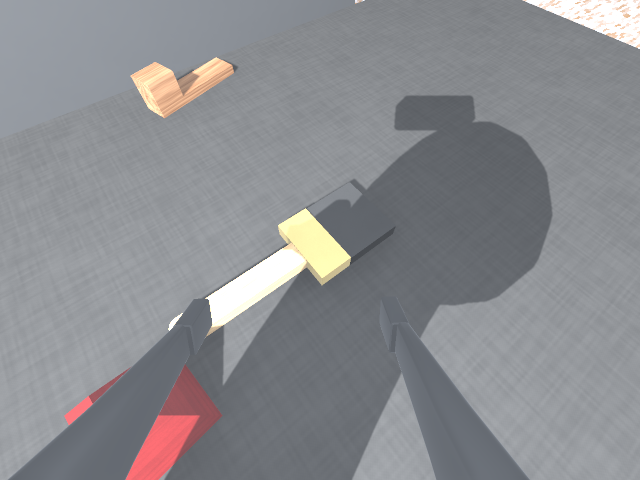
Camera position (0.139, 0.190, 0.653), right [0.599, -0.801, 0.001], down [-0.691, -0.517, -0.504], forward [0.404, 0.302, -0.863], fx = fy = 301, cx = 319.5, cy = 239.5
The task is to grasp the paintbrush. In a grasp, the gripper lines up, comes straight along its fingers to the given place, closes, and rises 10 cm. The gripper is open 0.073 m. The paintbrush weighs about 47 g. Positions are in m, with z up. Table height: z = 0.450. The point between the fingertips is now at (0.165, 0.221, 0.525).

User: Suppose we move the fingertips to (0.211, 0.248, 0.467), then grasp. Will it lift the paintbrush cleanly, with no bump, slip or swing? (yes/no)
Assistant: no

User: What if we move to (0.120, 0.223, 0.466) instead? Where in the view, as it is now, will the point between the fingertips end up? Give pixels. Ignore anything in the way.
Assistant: (249, 407)

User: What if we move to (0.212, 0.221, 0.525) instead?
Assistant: (356, 235)

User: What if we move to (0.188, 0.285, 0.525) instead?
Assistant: (229, 204)

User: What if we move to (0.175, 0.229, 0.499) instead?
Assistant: (300, 302)
